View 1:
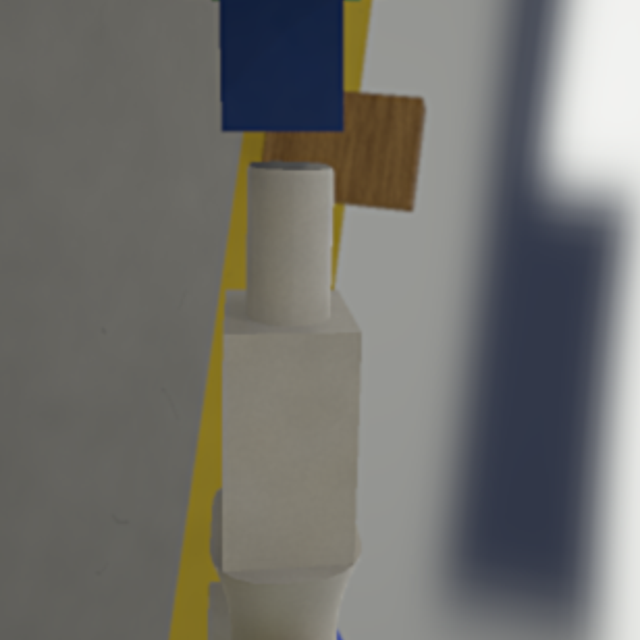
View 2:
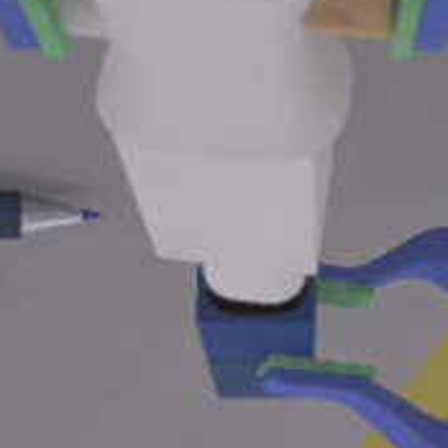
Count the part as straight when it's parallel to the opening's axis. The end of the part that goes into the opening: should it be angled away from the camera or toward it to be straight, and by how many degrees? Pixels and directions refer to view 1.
Away from the camera, 1.6°
